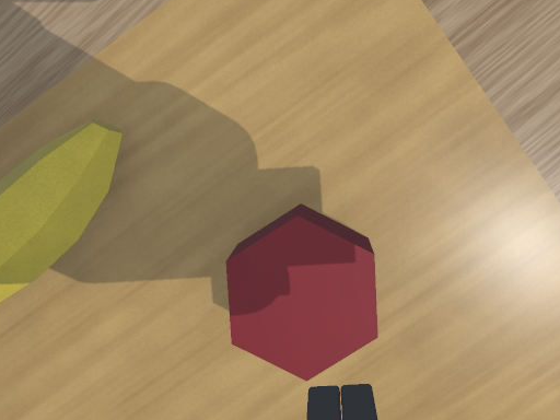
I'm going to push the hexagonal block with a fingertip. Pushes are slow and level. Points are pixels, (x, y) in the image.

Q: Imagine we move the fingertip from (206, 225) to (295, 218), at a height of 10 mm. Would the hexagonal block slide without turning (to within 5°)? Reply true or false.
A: false

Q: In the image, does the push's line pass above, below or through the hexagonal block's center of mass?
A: Above it

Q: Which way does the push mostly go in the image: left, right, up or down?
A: right
